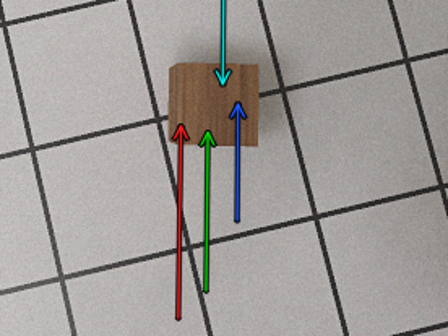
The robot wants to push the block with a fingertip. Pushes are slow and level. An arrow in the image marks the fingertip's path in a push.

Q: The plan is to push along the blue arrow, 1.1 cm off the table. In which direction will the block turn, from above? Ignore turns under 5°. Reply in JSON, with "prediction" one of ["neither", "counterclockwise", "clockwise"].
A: {"prediction": "counterclockwise"}
